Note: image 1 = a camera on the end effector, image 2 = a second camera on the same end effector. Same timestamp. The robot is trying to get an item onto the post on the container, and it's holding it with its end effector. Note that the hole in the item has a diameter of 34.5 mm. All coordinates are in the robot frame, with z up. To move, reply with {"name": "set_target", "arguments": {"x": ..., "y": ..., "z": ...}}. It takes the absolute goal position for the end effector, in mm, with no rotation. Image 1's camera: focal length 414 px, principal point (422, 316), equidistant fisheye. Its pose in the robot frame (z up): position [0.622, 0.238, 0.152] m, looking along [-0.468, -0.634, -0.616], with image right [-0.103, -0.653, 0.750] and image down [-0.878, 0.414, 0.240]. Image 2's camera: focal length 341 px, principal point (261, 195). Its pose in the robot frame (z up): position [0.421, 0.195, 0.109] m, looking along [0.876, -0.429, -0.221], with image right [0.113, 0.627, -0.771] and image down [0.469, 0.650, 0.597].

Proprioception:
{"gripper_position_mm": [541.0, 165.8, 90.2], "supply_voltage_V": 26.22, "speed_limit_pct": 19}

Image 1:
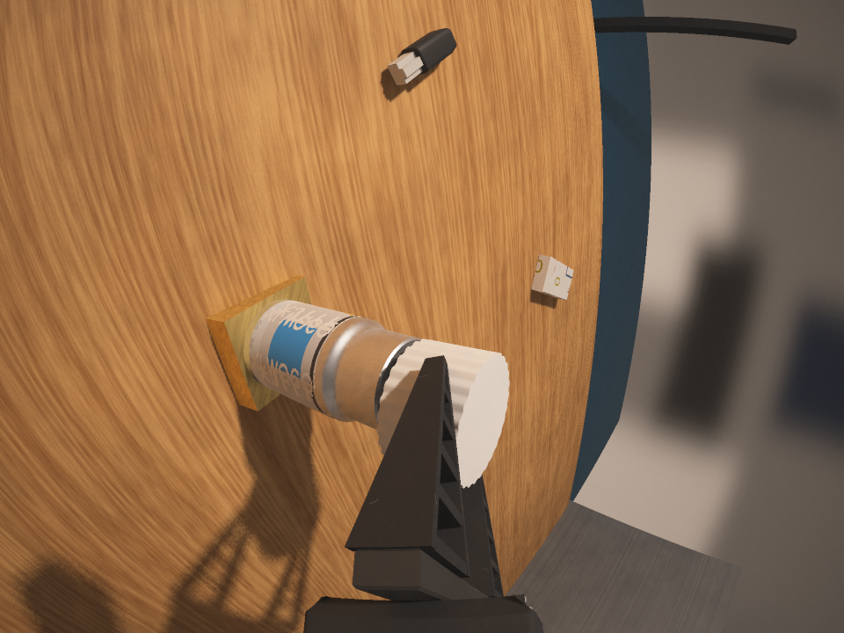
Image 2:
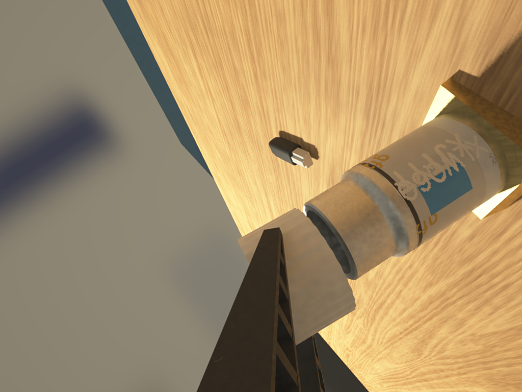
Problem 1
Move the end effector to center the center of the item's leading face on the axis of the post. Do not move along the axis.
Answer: {"name": "set_target", "arguments": {"x": 542.2, "y": 161.7, "z": 89.6}}
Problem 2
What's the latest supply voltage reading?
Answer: 26.22 V
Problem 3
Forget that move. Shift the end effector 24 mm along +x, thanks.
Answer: {"name": "set_target", "arguments": {"x": 565.0, "y": 165.8, "z": 90.2}}
